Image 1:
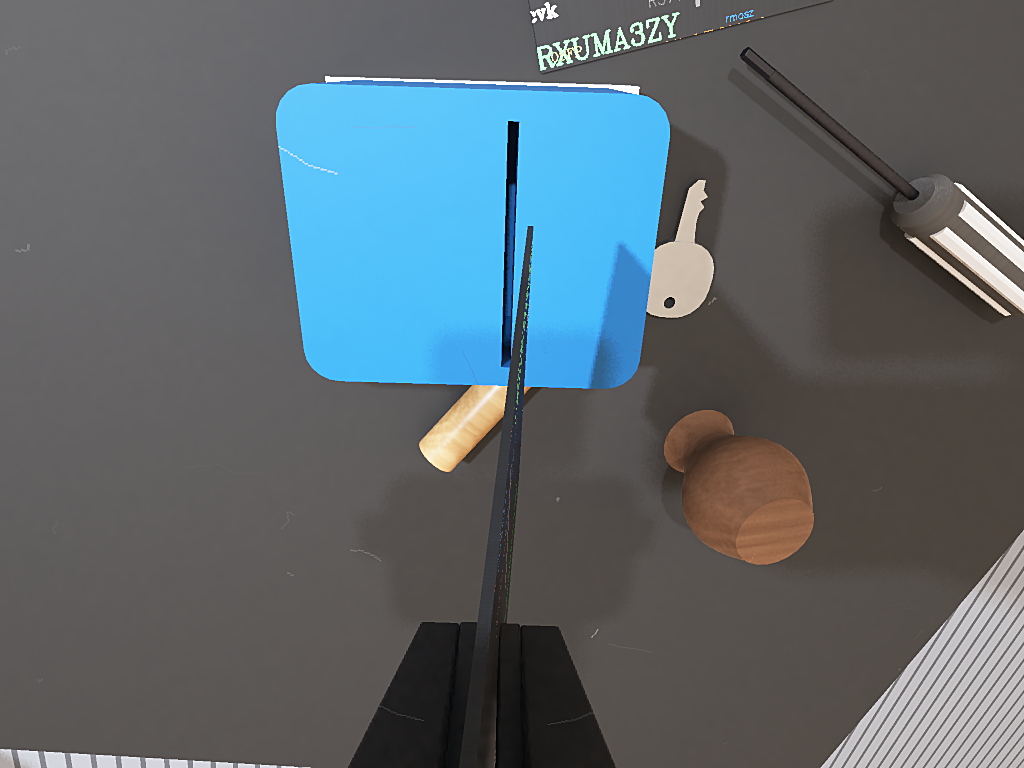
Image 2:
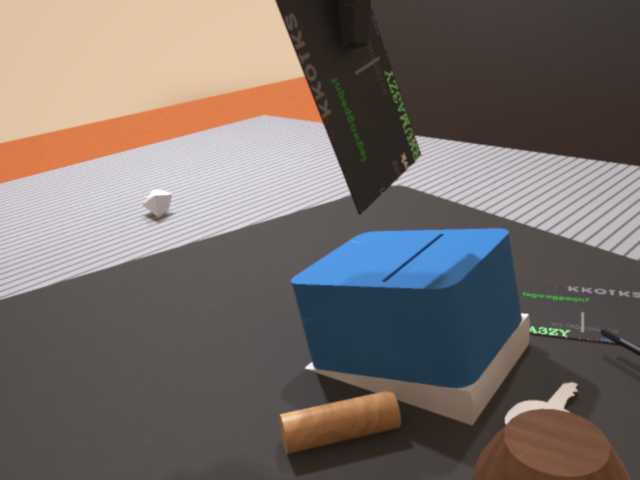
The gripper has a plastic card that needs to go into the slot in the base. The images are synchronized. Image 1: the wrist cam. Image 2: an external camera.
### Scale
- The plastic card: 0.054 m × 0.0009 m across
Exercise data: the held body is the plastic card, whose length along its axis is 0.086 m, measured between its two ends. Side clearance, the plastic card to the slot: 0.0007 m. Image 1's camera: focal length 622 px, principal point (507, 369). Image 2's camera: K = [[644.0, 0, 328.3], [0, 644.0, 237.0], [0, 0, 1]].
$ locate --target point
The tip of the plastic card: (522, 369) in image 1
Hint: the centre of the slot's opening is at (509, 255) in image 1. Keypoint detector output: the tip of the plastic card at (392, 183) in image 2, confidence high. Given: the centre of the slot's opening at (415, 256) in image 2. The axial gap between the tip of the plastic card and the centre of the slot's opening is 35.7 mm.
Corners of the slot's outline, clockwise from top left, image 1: (507, 121), (519, 121), (510, 367), (501, 366)
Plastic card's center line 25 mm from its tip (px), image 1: (513, 467)
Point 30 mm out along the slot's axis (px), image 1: (508, 300)
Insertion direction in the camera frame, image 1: [0.01, -0.44, 0.90]
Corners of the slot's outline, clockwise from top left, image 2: (380, 281), (440, 234), (444, 233), (385, 281)
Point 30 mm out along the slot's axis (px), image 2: (401, 189)
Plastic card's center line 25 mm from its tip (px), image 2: (371, 125)
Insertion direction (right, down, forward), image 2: [0.22, 0.94, 0.27]
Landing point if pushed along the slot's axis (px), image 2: (409, 265)
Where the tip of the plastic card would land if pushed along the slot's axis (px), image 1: (520, 301)
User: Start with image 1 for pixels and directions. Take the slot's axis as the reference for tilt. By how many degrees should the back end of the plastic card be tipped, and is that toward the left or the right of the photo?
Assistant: 4°, toward the right.
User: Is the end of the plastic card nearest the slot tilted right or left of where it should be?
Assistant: right
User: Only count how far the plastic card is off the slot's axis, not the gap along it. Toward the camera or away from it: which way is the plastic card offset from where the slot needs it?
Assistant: Away
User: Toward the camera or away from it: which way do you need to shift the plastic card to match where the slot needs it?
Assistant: Toward
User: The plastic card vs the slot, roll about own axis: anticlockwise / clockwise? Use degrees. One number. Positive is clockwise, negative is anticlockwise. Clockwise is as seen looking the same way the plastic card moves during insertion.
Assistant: 0
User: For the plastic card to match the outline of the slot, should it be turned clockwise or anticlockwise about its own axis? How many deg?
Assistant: 0°
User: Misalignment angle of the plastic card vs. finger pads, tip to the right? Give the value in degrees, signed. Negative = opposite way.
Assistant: 4
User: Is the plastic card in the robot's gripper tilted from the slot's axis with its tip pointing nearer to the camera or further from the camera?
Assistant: Nearer
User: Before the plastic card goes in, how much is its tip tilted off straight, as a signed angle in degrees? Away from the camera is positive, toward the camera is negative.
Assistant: -9°
